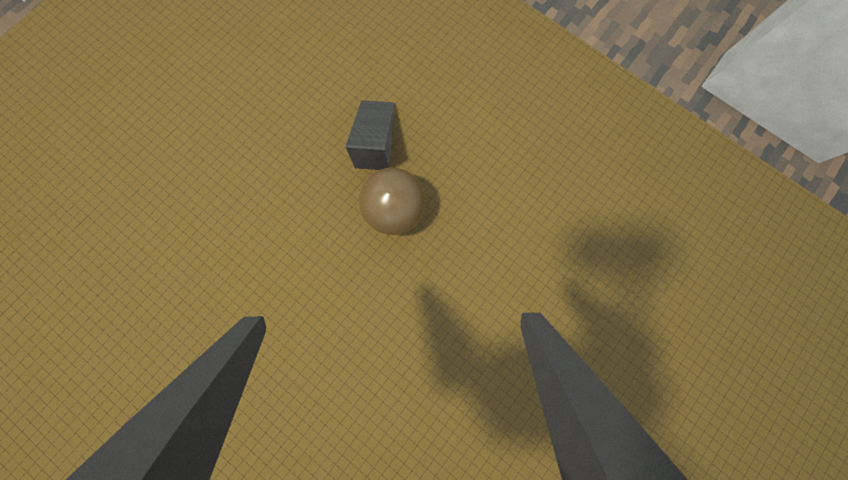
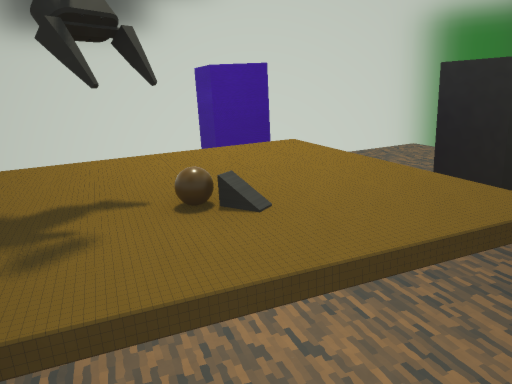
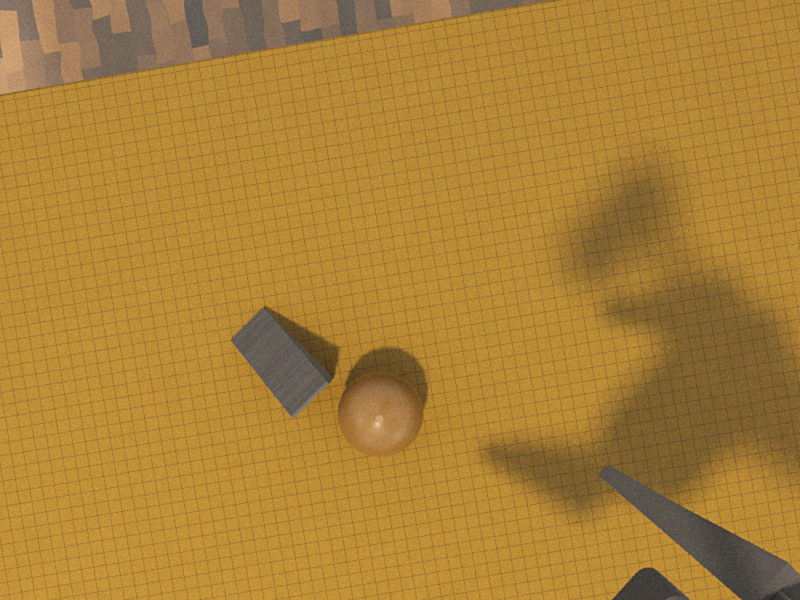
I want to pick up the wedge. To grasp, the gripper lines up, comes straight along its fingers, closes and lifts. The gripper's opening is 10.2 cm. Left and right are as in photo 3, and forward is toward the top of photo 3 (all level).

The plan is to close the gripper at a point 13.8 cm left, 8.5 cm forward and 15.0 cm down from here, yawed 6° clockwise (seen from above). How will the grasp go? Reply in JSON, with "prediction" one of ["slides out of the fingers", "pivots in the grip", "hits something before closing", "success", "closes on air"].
{"prediction": "success"}
